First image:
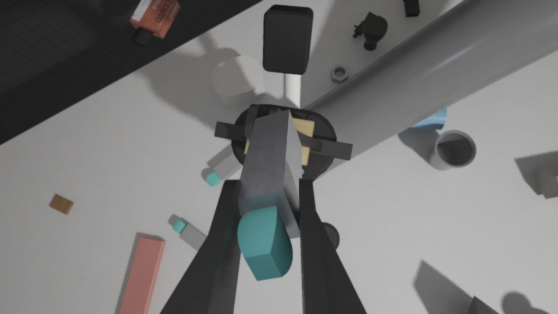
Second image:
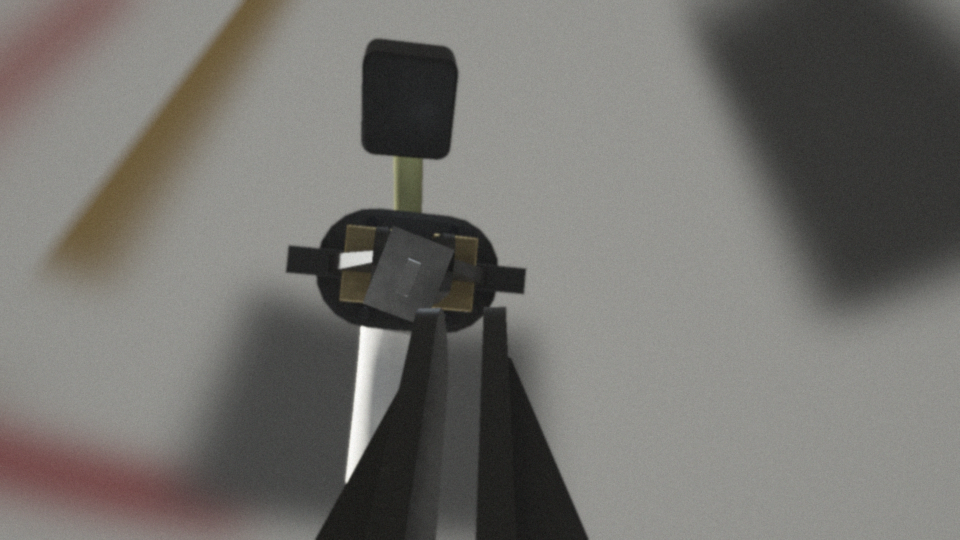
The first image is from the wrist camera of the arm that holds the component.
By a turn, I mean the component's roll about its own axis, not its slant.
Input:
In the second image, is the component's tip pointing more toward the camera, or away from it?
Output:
toward
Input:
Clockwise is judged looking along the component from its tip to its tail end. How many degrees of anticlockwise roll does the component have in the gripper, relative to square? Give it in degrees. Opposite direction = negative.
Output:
-16
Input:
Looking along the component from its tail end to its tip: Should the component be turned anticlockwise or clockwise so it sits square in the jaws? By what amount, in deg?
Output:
clockwise, 16°
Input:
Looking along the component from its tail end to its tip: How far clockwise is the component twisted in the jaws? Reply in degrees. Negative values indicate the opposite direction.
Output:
-16
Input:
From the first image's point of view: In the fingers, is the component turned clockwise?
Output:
no
